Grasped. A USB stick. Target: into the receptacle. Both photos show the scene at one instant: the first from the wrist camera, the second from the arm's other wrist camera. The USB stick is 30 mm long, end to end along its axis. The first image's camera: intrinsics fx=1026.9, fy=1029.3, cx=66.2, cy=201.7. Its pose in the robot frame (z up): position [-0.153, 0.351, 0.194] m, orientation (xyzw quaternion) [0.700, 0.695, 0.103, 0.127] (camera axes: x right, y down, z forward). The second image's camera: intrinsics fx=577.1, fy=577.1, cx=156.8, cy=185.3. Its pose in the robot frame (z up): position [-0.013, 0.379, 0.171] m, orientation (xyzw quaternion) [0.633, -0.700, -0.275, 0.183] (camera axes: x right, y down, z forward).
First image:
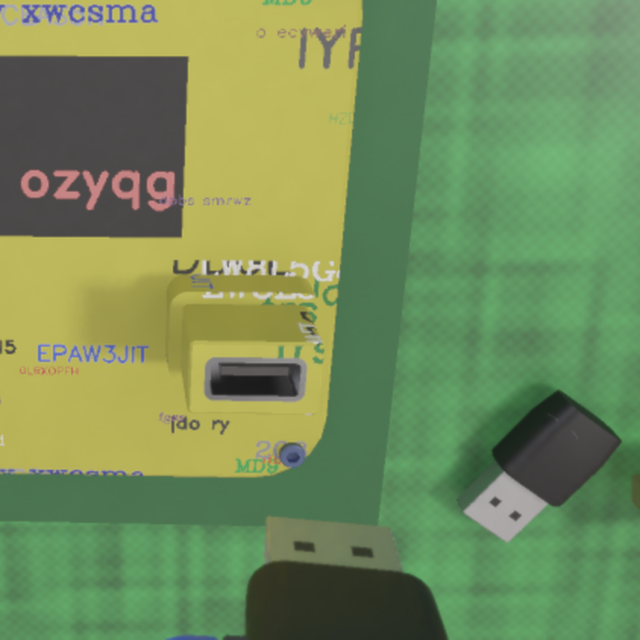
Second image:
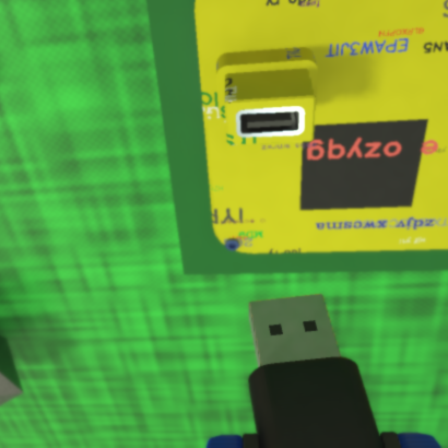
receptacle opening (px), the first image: [255, 379]
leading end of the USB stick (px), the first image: [326, 541]
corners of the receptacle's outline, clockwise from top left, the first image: [211, 362], [301, 363], [298, 396], [209, 395]
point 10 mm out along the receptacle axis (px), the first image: [265, 415]
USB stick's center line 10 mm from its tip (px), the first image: [336, 596]
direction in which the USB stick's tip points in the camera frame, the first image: [0.16, -0.17, 0.97]
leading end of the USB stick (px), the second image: [284, 304]
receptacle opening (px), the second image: [269, 122]
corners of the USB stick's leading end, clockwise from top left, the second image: [248, 300], [322, 292], [320, 307], [248, 315]
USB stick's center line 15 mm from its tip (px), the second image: [306, 392]
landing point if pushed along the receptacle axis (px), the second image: [268, 147]
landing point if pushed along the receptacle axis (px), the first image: [260, 337]

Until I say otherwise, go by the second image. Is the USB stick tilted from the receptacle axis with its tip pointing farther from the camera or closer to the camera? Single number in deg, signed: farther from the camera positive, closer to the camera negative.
-9

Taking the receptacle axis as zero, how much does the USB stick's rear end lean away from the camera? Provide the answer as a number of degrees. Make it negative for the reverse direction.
9

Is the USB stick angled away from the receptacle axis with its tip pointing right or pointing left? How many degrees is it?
7 degrees left

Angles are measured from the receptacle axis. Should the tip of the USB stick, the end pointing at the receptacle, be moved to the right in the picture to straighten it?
Yes

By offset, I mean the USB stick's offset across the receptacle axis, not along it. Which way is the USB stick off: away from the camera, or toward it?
away
